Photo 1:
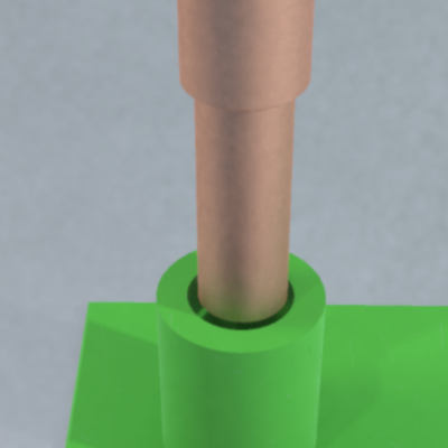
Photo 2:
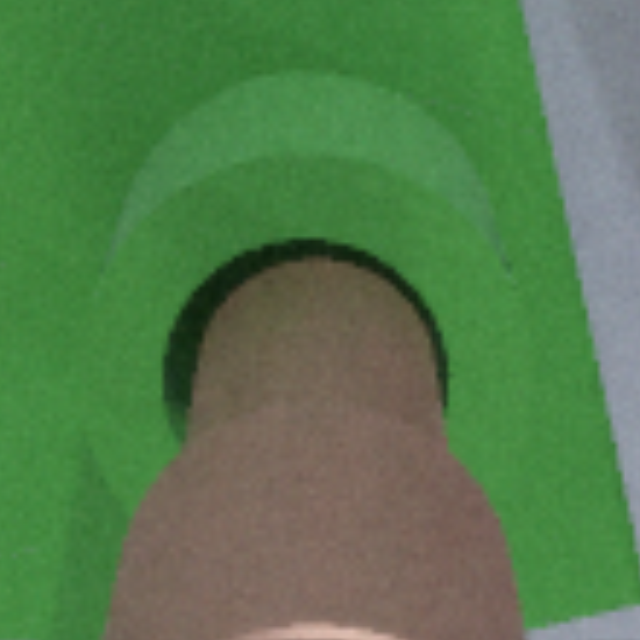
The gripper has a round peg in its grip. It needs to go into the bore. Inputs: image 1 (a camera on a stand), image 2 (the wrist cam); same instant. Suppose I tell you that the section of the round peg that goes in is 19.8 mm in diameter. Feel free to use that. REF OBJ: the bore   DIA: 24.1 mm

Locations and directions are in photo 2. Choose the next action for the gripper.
It's lined up and straight, so push it straight in.
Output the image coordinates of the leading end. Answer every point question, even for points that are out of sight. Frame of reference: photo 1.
(242, 292)
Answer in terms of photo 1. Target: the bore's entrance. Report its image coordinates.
(240, 294)
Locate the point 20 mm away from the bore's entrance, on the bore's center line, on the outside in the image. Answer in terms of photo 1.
(241, 223)
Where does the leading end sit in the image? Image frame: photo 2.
(316, 378)
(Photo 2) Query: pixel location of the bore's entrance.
(305, 382)
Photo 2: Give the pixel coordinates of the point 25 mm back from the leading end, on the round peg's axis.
(316, 462)
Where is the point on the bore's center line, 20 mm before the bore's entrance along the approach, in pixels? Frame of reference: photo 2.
(304, 447)
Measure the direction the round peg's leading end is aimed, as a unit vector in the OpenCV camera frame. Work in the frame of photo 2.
[0.00, -0.38, 0.92]
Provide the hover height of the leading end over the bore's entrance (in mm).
1.4 mm
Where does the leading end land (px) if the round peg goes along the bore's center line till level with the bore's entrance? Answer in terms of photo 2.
(316, 373)
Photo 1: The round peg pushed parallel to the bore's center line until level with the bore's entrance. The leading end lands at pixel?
(242, 297)
